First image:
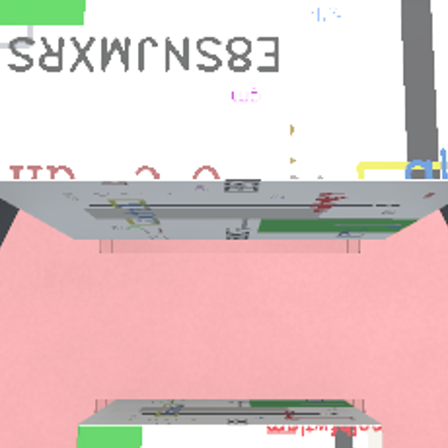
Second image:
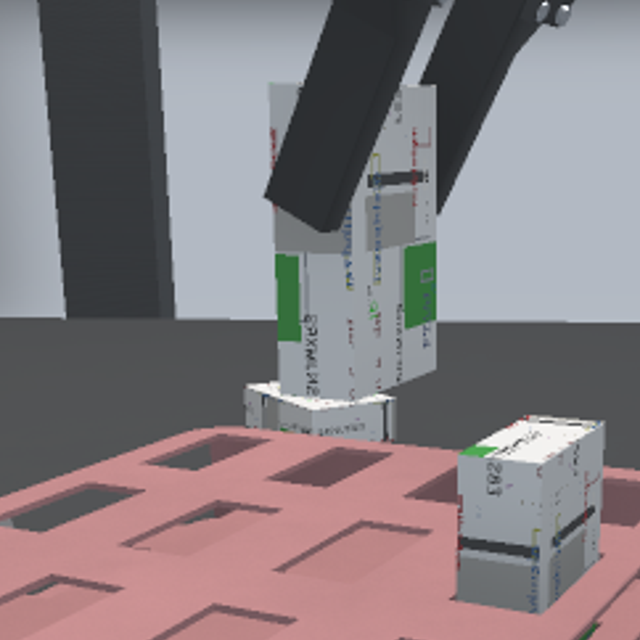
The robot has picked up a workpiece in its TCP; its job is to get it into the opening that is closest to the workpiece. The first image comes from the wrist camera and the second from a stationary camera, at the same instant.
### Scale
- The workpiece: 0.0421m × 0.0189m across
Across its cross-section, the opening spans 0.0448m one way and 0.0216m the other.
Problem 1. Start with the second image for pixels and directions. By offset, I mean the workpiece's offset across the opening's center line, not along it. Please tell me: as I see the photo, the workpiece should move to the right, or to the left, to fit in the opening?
To the left
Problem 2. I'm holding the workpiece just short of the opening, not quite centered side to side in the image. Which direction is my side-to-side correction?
Leftward.
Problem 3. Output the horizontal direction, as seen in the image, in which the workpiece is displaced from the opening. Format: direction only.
right
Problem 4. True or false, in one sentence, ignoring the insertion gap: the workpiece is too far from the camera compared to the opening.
False, it is not too far from the camera.
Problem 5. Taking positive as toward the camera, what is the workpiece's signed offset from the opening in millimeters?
+1.1 mm
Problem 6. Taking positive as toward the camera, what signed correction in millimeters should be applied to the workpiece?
-1.1 mm
